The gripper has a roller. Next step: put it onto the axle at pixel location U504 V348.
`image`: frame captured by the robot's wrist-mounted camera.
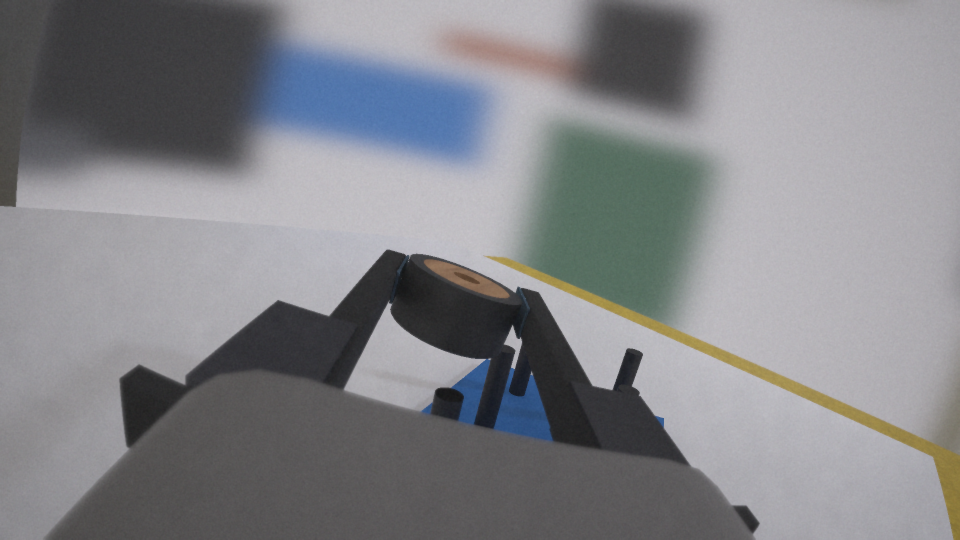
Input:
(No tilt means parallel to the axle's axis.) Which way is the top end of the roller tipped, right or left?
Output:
It's tipped right.
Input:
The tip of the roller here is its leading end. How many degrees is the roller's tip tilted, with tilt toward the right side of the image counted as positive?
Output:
-9.6°
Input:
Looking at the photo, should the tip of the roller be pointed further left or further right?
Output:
It should be pointed further right.
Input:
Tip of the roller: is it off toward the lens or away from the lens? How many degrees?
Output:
Toward the lens, 2.7°
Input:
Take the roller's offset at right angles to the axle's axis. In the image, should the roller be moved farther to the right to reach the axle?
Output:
Yes
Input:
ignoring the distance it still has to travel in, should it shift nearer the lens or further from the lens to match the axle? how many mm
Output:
further from the lens, 8 mm
